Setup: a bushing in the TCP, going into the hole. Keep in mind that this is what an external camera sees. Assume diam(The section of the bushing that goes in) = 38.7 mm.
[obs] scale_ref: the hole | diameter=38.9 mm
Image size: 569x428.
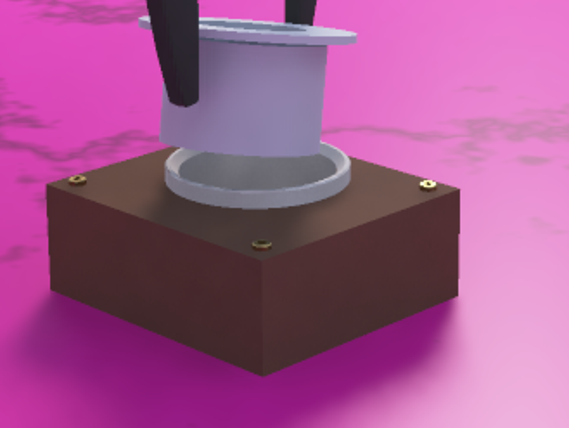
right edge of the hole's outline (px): (336, 160)
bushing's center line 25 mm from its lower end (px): (247, 41)
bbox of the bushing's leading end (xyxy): [159, 134, 319, 156]
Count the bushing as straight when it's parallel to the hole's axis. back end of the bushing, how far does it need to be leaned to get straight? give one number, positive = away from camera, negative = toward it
-11.1°
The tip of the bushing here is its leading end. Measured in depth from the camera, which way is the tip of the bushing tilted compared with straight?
Toward the camera
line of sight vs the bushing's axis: 83.4 degrees
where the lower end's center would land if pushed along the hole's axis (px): (239, 171)
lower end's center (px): (239, 145)
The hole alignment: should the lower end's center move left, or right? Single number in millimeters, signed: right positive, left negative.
+4
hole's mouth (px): (257, 161)
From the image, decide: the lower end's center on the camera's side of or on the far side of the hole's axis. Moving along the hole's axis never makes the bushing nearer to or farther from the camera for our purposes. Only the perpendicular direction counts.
camera's side
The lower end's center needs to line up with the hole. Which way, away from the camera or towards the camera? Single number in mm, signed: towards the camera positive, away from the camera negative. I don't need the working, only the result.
-8
